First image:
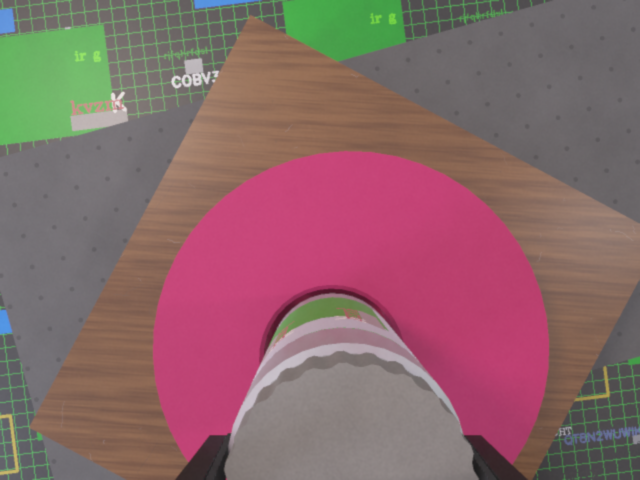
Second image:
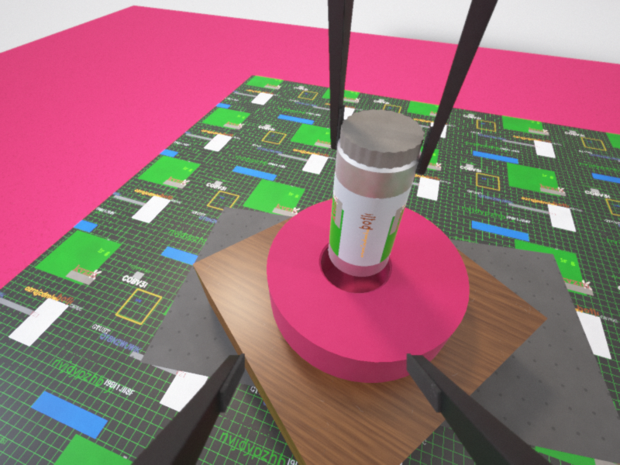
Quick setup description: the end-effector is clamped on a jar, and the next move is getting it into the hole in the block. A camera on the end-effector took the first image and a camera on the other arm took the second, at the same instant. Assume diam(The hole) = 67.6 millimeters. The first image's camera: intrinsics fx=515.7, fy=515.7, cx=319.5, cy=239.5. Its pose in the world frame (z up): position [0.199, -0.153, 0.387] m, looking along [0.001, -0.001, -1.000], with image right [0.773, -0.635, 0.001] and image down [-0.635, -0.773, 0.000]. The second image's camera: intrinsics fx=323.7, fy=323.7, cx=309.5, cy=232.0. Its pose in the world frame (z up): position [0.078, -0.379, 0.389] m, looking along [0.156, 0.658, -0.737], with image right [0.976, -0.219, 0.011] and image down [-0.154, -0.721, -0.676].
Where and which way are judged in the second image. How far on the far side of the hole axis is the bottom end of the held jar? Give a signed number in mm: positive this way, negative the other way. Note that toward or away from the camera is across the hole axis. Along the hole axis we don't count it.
3.7
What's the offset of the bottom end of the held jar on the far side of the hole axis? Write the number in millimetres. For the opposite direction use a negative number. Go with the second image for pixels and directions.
3.7
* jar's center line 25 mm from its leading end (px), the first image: (334, 367)
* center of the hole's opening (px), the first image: (332, 357)
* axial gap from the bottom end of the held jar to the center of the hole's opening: 10.3 mm
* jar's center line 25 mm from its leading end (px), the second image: (361, 235)
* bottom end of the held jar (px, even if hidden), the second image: (358, 253)
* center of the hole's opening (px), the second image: (355, 262)
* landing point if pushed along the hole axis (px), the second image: (356, 259)
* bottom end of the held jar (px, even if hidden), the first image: (333, 354)
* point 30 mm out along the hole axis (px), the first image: (333, 373)
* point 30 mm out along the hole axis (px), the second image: (359, 242)
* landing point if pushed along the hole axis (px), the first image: (332, 350)
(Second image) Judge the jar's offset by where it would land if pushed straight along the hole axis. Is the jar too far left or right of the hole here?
right
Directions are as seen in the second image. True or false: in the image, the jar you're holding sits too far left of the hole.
False
